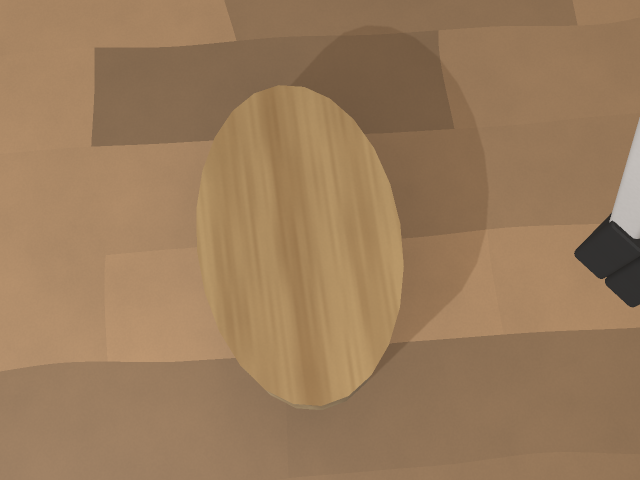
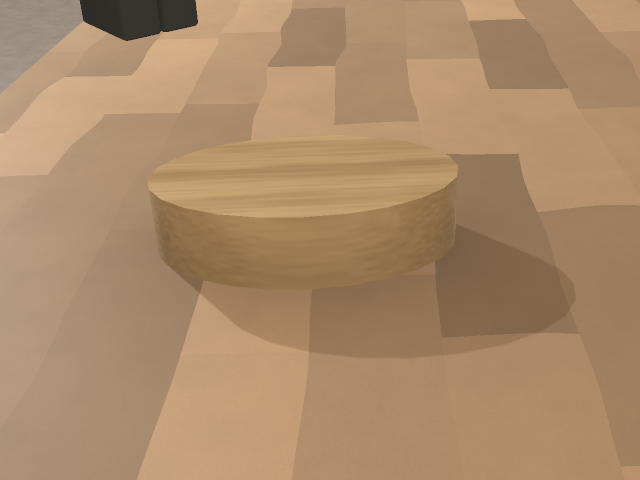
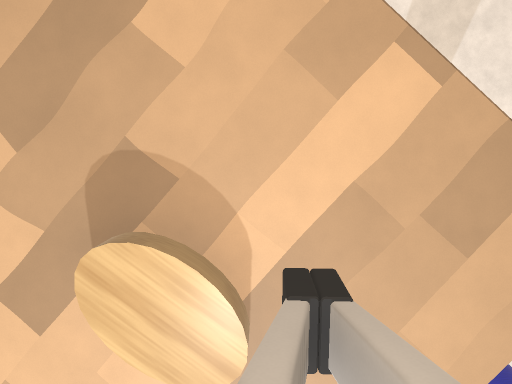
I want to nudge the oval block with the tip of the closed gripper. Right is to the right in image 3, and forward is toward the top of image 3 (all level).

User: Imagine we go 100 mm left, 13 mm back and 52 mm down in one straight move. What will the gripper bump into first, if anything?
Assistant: Nothing
